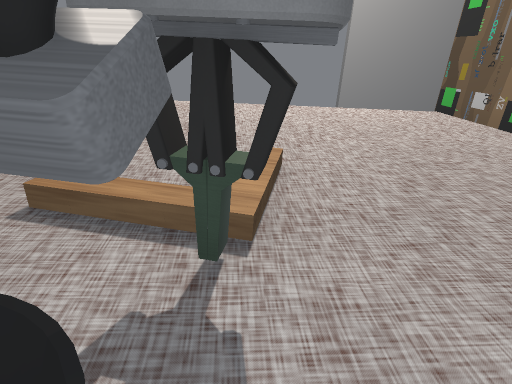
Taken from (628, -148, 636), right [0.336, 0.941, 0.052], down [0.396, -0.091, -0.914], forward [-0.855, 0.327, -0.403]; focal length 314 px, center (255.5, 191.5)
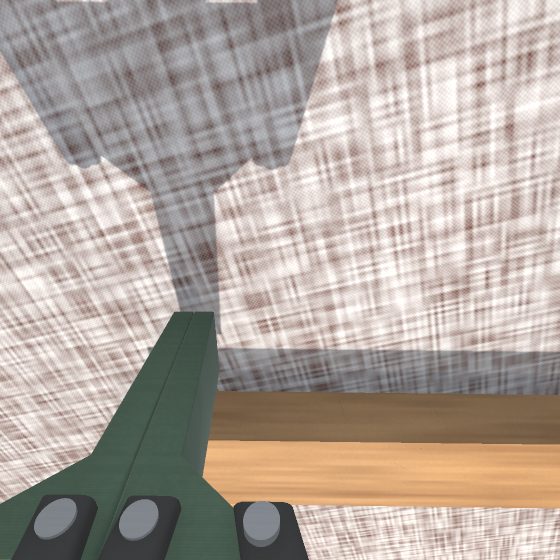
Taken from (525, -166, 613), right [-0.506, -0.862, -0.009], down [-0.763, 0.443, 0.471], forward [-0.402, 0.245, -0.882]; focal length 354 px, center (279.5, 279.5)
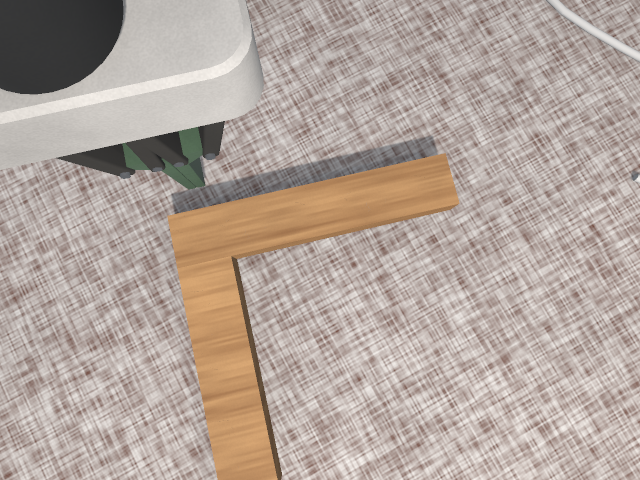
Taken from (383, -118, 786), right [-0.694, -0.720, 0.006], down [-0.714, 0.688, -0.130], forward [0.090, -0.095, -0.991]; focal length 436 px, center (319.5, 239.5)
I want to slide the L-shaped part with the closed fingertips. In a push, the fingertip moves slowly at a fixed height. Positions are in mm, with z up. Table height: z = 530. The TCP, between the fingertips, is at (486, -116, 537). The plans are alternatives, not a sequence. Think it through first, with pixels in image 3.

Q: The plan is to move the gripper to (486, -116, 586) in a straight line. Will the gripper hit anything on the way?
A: Path of the gripper's tip: (193, 171) to (165, 142)
Height above the table: 7 mm to 56 mm
Nothing is in the way.
Answer: No

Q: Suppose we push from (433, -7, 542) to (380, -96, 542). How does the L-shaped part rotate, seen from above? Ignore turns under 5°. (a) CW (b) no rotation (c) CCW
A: Center of mass: (278, 280)
Path: (105, 373) to (292, 329)
Looking along the push, its line passes 28 mm right of the center of mass.
Pushing on the right turns it counterclockwise.
Answer: c

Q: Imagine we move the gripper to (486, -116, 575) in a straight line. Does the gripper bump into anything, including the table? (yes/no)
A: Path of the gripper's tip: (193, 171) to (172, 150)
Height above the table: 7 mm to 45 mm
Nothing is in the way.
Answer: no
